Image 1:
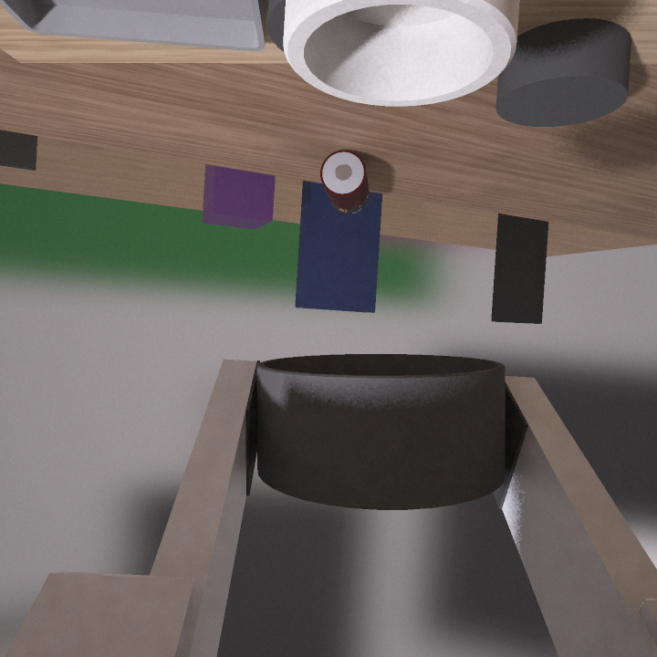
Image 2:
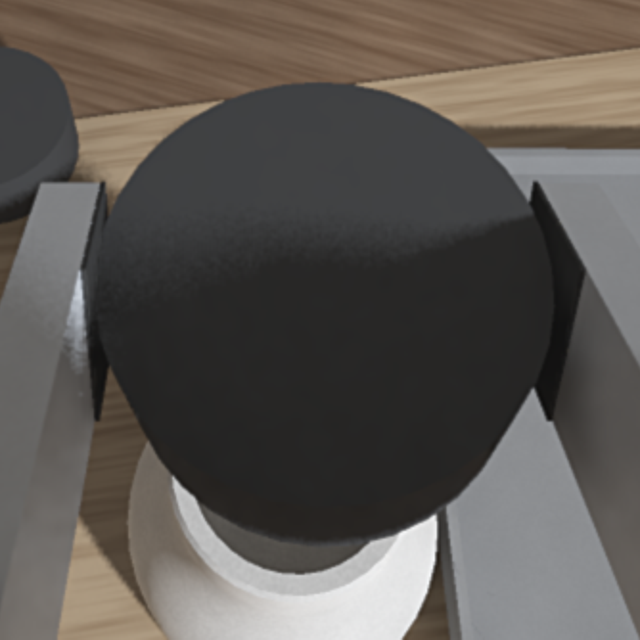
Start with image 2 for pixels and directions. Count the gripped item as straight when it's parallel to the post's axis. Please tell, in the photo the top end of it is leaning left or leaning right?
left
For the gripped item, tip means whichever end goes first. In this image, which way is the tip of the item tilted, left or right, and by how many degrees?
Right, 3.9 degrees
